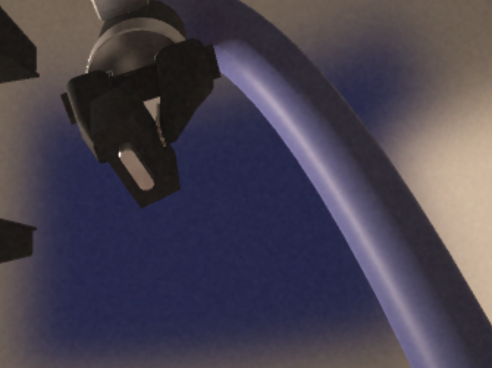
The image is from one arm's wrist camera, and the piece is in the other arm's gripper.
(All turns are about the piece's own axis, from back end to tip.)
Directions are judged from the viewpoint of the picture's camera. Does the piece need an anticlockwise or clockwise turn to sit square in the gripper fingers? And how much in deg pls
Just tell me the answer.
Clockwise, 12.3 deg

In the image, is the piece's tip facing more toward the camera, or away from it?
Toward

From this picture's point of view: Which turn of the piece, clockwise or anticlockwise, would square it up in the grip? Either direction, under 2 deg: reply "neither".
Clockwise
